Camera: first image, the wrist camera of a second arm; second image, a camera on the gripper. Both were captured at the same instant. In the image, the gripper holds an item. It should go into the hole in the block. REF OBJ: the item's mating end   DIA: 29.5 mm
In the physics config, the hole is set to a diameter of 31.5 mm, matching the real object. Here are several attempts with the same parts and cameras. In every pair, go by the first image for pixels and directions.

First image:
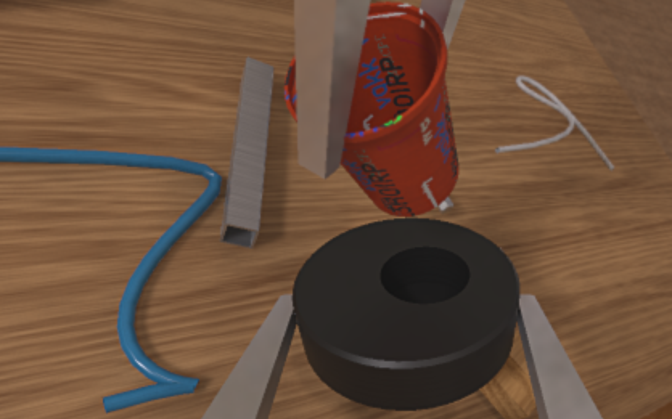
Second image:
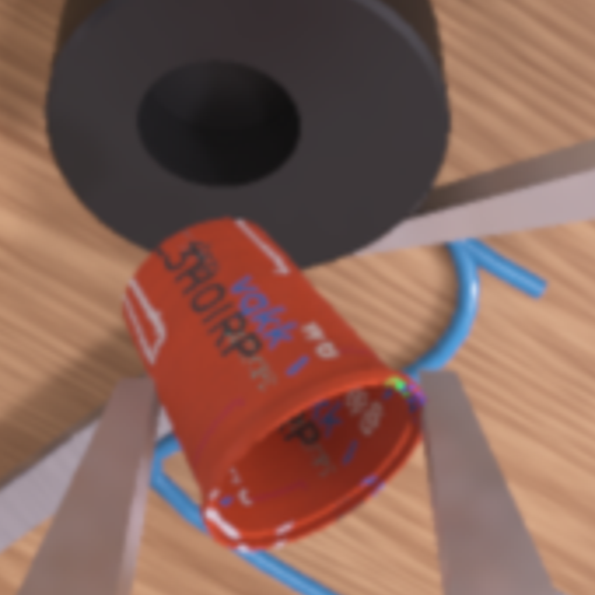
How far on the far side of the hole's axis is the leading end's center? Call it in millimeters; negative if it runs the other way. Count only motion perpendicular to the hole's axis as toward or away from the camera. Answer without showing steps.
5

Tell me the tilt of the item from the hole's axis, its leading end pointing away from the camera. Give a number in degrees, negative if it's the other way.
25

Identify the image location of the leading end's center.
(412, 175)

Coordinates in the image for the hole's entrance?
(424, 273)

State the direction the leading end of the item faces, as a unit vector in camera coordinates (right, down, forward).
[0.25, 0.35, 0.90]

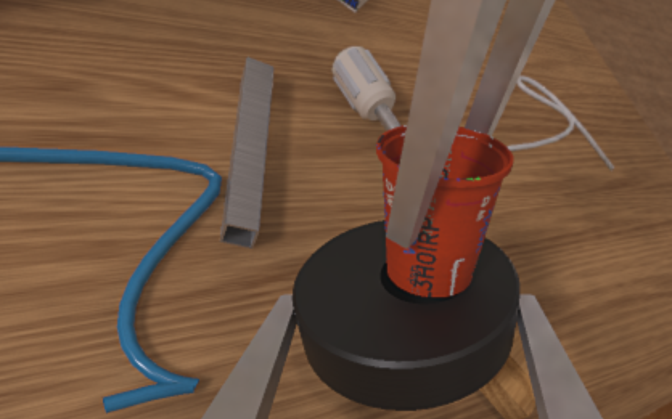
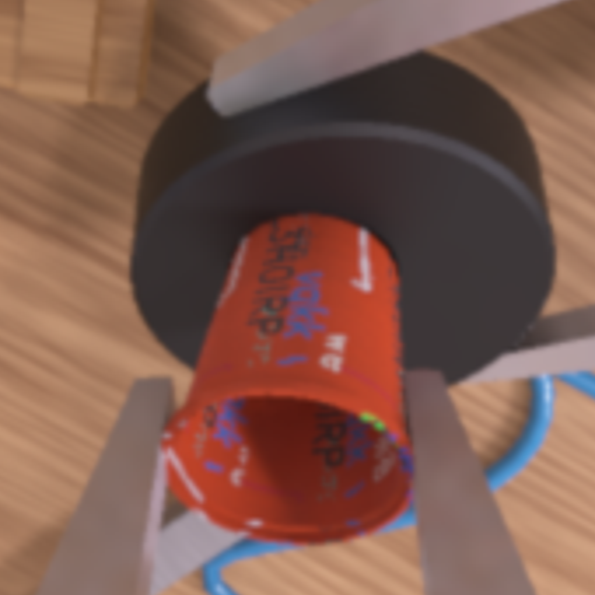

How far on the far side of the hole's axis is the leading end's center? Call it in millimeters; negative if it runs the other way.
-1

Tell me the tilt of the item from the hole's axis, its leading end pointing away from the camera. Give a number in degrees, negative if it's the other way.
-4

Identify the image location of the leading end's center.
(429, 270)

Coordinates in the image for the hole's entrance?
(424, 273)

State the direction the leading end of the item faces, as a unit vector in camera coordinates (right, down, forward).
[-0.10, 0.76, 0.64]
